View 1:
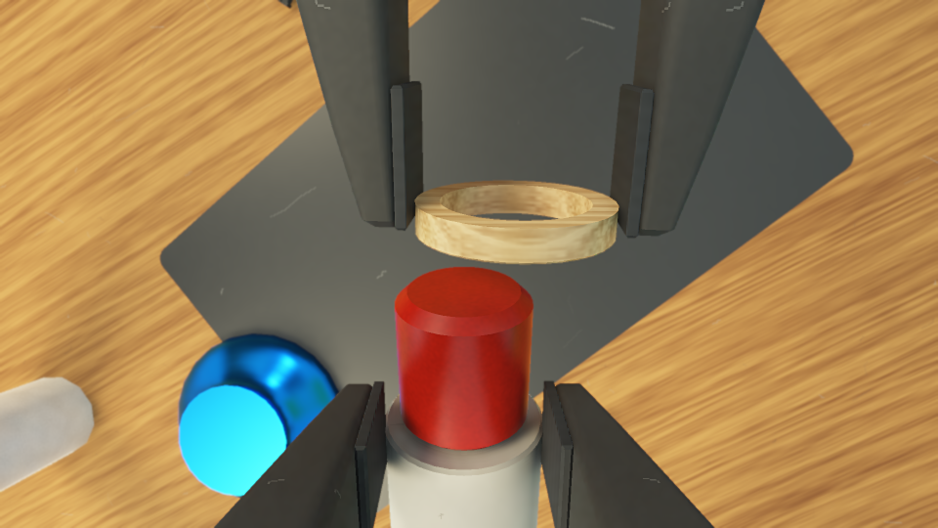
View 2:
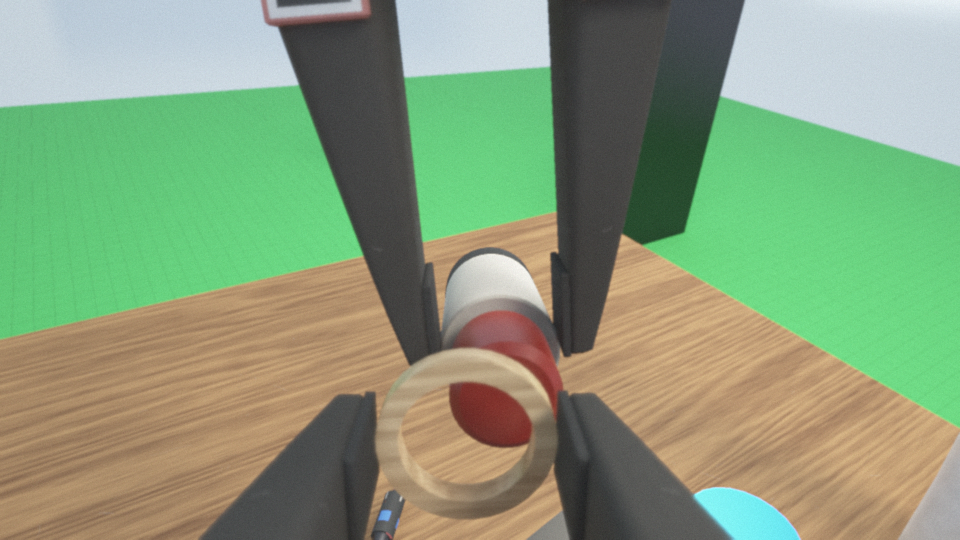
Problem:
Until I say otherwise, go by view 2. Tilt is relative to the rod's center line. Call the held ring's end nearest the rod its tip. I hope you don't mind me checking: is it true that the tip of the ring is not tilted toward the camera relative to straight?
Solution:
No

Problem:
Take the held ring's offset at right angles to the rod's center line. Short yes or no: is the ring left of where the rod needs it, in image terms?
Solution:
Yes
